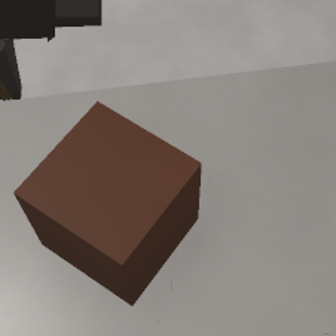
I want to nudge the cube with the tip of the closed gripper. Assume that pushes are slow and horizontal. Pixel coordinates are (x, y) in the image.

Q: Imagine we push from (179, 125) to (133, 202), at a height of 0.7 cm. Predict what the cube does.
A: It slides along with almost no turn.
